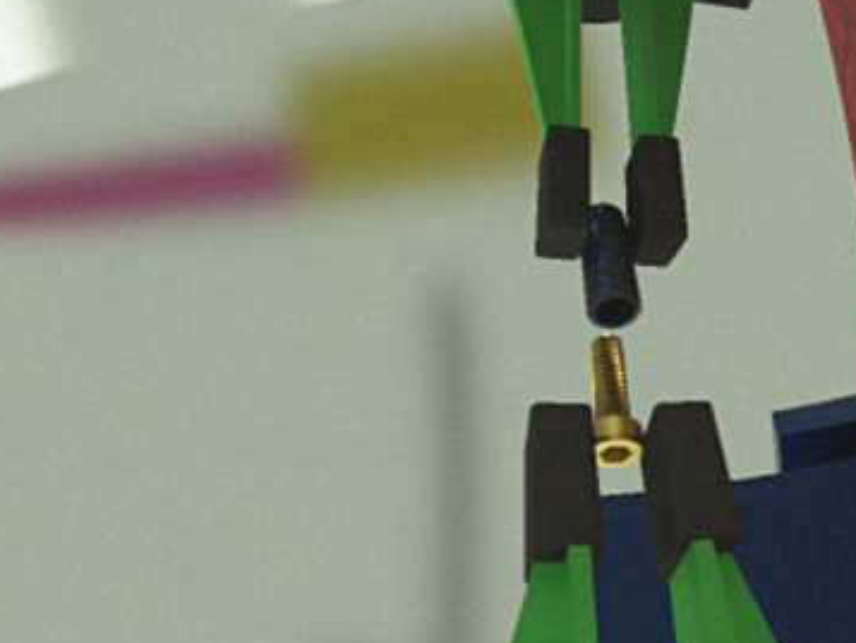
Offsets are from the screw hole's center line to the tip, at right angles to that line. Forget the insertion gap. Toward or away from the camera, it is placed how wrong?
Too far away from the camera

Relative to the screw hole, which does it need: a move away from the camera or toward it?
toward

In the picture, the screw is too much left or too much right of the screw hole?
Too much left
